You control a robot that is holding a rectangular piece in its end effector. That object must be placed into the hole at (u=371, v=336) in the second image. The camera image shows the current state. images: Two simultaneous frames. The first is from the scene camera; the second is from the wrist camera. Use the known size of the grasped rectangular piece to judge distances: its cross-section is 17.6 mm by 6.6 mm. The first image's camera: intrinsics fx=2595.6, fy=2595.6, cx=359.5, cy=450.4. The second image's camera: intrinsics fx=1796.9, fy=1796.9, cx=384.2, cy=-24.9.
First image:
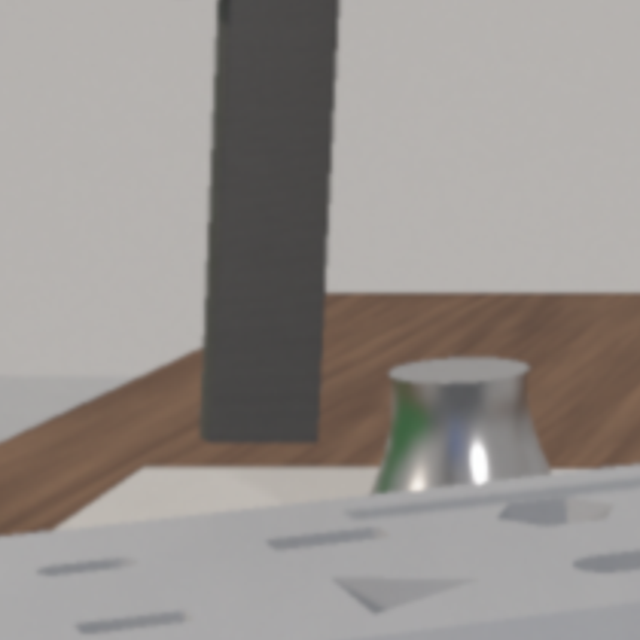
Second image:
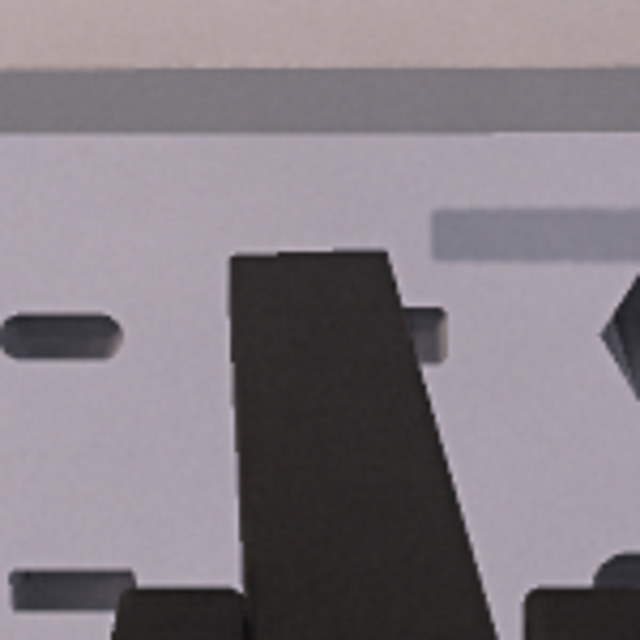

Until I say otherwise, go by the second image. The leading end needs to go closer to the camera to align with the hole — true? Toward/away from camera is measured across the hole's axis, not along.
no
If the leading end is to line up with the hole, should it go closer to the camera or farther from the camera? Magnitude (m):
farther, 0.0123 m
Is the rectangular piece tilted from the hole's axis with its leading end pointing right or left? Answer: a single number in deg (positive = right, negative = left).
-6
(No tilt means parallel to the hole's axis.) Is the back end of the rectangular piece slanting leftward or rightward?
It slants rightward.
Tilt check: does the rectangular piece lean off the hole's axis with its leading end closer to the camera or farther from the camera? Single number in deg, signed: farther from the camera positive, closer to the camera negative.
0
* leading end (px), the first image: [258, 439]
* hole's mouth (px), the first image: [327, 538]
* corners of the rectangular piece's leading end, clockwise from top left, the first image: [197, 435], [308, 435], [319, 442], [207, 443]
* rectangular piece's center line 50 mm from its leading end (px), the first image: [273, 110]
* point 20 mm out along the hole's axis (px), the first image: [321, 407]
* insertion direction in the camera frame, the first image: [0.05, 0.98, 0.20]
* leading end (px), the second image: [308, 279]
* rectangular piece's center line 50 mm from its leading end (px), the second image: [346, 513]
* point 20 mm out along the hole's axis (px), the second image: [369, 414]
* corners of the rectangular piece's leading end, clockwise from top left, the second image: [227, 254], [389, 248], [389, 304], [228, 311]
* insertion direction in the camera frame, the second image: [0.00, -0.22, 0.98]
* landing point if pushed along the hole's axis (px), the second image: [313, 234]
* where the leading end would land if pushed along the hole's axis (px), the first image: [263, 525]
